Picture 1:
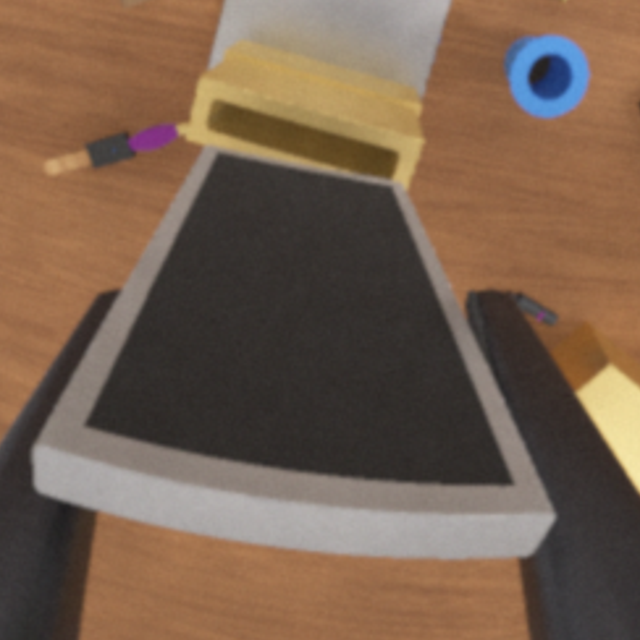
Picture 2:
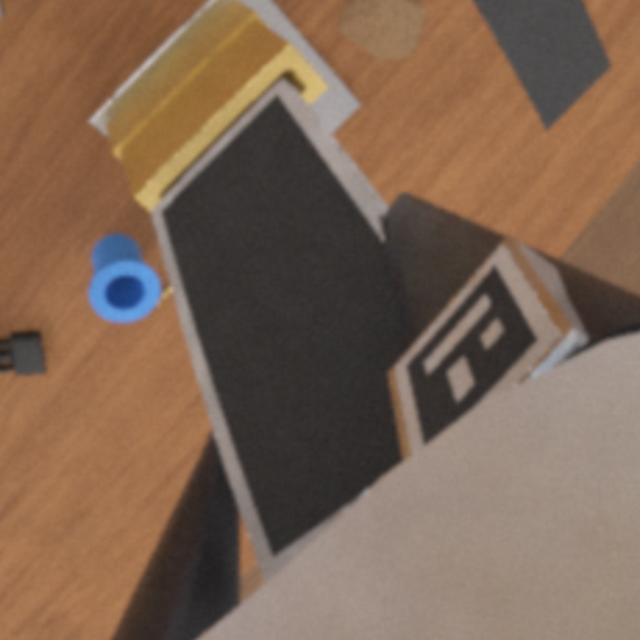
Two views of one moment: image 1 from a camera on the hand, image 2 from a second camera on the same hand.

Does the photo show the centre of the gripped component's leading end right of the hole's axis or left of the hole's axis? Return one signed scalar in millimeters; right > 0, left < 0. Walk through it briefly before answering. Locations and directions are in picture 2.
Tip at (223, 153), hole at (232, 141)
Gap along the axis ≈ 13.6 mm
Pushed straight in, it lands at (212, 136)
Its miss has a component of 19.6 px left
Scale that way ≈ 3.08 px/mm
Offset = 19.6 / 3.08 = 6.4 mm
Answer: -6.4
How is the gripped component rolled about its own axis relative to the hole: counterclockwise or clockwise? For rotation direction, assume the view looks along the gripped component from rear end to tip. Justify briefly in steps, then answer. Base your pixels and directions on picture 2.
Across its tip, its midline runs from (159, 217) to (291, 85)
Matched to the hole, that would run from (155, 214) to (295, 89)
So it's rolled about 3° counterclockwise
Answer: counterclockwise
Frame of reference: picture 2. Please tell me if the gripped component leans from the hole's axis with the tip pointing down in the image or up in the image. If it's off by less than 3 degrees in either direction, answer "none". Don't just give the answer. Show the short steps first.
Tip at (223, 153)
50 mm back along its center line: (270, 253)
If it were straight, that would be at (277, 233)
The difference has a component of 18.8 px down in the image
At about 3.61 px/mm, that's 18.8 / 3.61 = 5.2 mm
Its rear end leans asin(5.2 / 50) = 6° that way, so its tip points up in the image
Answer: up
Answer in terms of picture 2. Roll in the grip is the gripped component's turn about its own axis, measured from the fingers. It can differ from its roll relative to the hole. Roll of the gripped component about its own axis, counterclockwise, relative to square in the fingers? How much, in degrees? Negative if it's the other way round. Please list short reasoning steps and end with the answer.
Across its tip, its midline runs from (159, 217) to (291, 85)
Square in the fingers, that would run from (174, 225) to (277, 74)
So it's rolled about 12° clockwise
Answer: -12
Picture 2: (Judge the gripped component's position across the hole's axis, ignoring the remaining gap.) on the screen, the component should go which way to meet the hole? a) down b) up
a
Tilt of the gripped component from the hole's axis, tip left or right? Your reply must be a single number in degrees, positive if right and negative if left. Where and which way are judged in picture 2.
2
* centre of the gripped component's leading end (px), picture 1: (302, 177)
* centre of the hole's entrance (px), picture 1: (302, 141)
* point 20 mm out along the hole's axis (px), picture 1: (293, 162)
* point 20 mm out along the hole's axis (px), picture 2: (250, 166)
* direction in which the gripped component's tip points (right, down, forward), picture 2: [-0.36, -0.52, 0.77]
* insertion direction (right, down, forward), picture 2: [-0.39, -0.43, 0.81]
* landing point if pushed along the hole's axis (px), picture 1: (307, 162)
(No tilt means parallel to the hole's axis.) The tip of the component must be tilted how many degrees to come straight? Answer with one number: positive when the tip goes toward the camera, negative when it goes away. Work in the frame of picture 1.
+4°
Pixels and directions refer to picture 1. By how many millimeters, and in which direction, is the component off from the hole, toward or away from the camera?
5.9 mm away from the camera
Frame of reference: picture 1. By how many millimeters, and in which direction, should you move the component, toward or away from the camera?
5.9 mm toward the camera
